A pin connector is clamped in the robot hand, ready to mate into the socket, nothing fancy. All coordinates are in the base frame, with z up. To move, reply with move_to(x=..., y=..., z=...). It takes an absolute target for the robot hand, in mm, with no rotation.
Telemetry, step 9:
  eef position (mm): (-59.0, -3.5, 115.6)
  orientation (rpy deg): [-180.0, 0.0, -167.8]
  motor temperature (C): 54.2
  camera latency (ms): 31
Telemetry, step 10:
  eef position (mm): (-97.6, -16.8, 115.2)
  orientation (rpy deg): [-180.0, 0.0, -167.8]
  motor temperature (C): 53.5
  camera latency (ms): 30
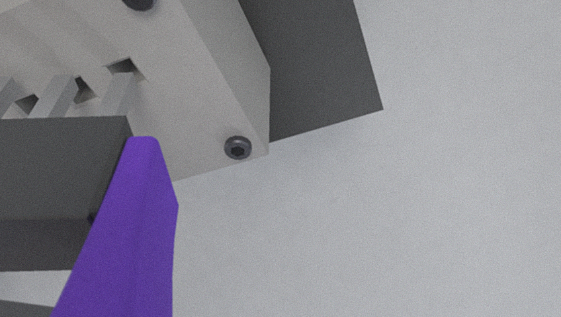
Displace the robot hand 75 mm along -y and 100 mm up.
move_to(x=-97.6, y=-91.8, z=215.2)

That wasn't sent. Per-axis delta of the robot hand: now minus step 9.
(-38.6, -13.3, -0.4)

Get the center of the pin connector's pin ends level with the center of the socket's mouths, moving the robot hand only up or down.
move_to(x=-97.6, y=-16.8, z=113.0)
